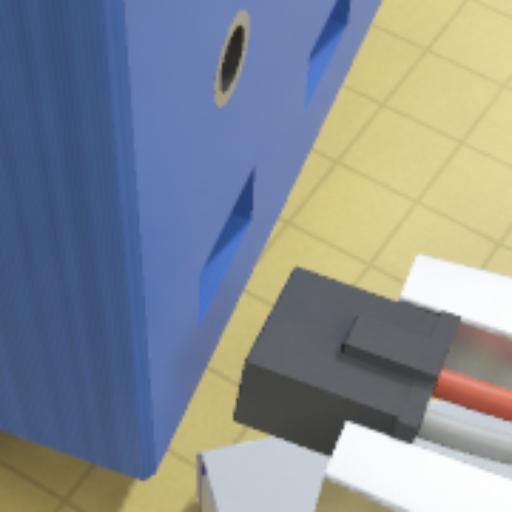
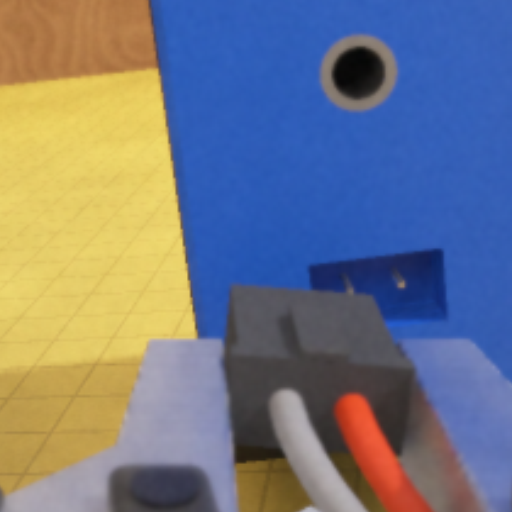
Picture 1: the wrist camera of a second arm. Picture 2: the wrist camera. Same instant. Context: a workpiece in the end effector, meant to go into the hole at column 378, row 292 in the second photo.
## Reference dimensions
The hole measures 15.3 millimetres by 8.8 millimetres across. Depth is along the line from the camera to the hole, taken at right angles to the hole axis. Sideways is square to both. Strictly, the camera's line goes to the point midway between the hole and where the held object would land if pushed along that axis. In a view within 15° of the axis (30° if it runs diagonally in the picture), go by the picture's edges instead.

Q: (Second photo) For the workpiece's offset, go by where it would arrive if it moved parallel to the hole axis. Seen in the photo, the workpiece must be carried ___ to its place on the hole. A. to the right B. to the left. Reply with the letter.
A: A

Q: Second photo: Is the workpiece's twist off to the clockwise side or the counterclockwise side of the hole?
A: clockwise

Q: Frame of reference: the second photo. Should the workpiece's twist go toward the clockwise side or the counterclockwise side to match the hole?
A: counterclockwise

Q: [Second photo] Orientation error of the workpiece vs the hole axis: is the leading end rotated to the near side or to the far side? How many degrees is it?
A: 2.3° to the near side

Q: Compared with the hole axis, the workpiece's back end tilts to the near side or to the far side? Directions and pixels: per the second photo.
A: Far side

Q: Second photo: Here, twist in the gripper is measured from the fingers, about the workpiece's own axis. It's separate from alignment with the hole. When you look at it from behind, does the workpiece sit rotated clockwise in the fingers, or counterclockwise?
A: clockwise

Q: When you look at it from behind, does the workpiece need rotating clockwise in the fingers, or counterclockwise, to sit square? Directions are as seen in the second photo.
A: counterclockwise
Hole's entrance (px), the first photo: [226, 246]
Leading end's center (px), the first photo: [263, 342]
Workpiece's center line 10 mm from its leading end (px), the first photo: [357, 376]
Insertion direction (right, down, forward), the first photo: [-0.93, -0.34, 0.16]
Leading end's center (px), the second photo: [296, 324]
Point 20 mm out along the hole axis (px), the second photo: [418, 366]
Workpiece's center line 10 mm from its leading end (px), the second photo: [307, 368]
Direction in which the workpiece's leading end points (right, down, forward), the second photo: [0.00, -0.29, 0.96]
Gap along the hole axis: 8.0 mm
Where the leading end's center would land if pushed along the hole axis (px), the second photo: [288, 298]
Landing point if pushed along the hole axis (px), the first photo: [189, 317]

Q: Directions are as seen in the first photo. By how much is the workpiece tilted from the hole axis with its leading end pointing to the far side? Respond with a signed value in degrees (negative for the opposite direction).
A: -2.0

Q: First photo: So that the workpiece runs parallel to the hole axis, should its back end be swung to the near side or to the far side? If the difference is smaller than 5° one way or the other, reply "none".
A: none
